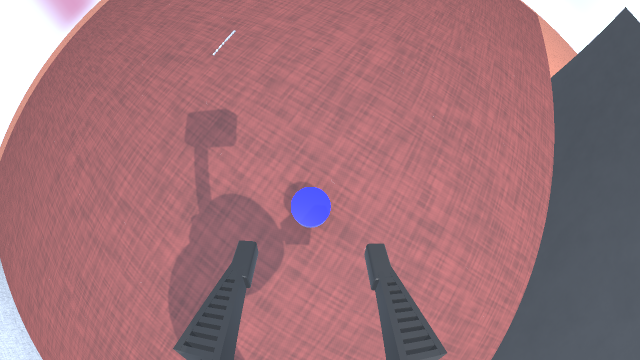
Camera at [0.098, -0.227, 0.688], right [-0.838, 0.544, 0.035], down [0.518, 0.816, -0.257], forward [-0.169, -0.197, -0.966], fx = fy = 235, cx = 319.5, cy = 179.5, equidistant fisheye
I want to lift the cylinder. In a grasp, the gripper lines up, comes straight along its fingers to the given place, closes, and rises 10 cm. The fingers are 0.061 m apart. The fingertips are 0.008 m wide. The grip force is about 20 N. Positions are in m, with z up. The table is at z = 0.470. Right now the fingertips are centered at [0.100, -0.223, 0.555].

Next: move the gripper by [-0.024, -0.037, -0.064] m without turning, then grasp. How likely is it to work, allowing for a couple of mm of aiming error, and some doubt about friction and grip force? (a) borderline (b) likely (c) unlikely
a
